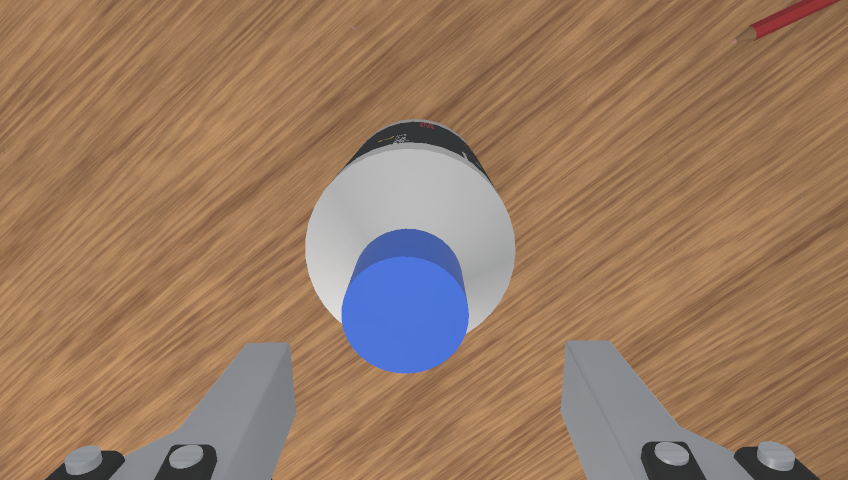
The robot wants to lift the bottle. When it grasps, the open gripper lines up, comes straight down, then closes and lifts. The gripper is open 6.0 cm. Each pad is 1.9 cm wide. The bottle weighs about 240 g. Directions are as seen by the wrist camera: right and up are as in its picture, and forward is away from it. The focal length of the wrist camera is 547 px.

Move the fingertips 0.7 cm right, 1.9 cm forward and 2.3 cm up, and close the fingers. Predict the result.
It's held firmly, and lifts cleanly.

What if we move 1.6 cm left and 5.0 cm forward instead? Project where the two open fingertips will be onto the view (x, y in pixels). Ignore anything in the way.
[280, 339] and [471, 338]

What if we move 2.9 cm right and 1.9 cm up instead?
[422, 295] and [692, 293]

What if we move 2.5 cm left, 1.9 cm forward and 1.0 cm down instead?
[213, 401] and [446, 399]

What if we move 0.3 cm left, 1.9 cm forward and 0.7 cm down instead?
[300, 388] and [532, 386]
